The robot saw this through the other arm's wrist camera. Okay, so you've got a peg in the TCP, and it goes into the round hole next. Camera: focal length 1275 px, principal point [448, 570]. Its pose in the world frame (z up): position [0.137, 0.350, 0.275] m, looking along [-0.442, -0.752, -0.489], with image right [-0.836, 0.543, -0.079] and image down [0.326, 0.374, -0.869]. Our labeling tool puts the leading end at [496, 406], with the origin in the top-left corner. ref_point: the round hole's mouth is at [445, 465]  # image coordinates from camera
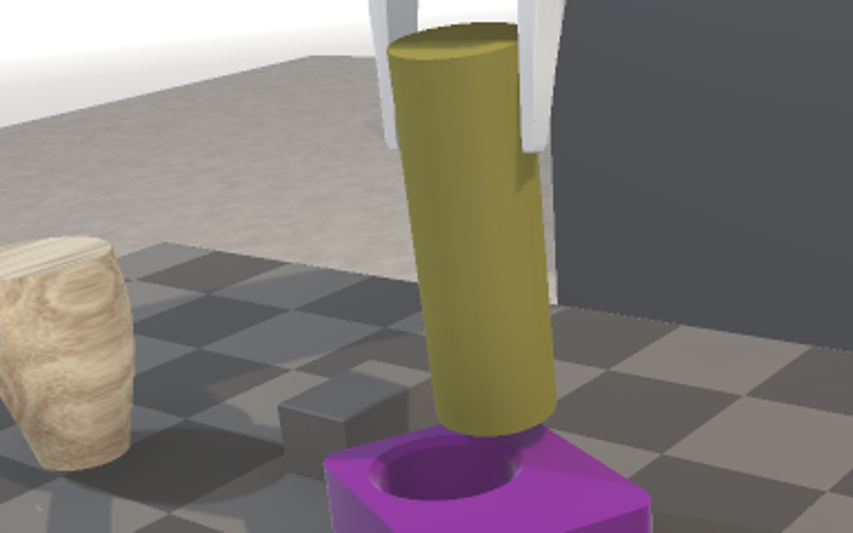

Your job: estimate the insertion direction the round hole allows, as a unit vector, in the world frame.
[0.00, 0.00, -1.00]
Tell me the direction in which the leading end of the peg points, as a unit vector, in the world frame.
[-0.08, -0.06, -0.99]
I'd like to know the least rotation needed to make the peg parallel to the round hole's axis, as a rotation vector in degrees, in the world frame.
[4, -5, 0]
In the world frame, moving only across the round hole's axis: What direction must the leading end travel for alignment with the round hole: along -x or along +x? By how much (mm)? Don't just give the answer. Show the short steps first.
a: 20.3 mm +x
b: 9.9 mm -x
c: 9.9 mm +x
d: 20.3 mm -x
Move right ≈ -13.1 mm, along [-0.85, 0.53, 0.00]
Move to the far side ≈ -17.2 mm, along [-0.53, -0.85, 0.00]
x: -13.1 × -0.85 + -17.2 × -0.53 = 20.3 mm
=> a
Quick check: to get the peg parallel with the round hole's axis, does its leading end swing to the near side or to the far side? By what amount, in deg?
6° to the near side
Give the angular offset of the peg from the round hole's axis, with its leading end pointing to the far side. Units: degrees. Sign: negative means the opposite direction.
+6
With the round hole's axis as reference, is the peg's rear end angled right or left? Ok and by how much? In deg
2° left
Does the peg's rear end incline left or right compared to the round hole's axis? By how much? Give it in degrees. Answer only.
2° left
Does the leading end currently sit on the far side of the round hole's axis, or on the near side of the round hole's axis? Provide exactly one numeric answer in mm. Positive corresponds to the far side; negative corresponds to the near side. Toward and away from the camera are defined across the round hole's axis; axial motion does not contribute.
+17.2
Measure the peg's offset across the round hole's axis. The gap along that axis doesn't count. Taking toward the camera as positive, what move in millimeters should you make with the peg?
17.2 mm
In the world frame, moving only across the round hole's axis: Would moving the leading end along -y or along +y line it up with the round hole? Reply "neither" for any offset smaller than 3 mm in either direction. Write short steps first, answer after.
Move right ≈ -13.1 mm, along [-0.85, 0.53, 0.00]
Move to the far side ≈ -17.2 mm, along [-0.53, -0.85, 0.00]
y: -13.1 × 0.53 + -17.2 × -0.85 = 7.7 mm
=> +y
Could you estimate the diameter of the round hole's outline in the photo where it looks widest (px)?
138
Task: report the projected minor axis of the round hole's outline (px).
58
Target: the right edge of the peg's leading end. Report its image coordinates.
[556, 399]
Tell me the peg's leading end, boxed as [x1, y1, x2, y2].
[436, 378, 556, 436]
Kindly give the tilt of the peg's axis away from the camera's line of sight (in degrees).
62
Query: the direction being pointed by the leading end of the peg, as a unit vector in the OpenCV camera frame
[0.12, 0.81, 0.57]
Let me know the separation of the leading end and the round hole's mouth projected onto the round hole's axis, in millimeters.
6.9
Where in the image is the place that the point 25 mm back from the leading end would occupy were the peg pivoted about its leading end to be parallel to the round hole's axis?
[489, 306]
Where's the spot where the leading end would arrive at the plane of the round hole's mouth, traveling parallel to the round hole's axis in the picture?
[498, 432]
